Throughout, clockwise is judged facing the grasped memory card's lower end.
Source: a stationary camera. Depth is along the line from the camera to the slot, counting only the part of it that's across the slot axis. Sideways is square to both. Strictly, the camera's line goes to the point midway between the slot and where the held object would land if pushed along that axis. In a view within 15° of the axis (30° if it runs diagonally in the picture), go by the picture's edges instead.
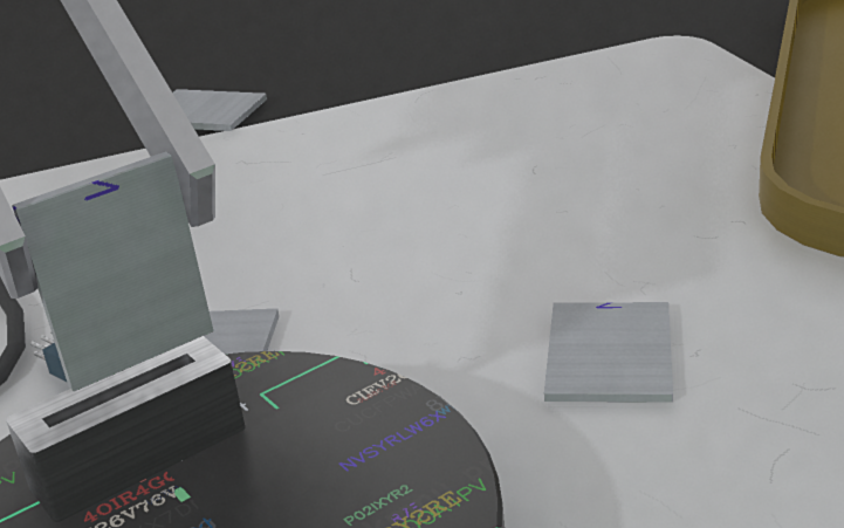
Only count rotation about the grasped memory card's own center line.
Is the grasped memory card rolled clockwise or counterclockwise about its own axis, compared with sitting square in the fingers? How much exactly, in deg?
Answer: Clockwise, 4°
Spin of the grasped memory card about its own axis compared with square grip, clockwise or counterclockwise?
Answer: Clockwise
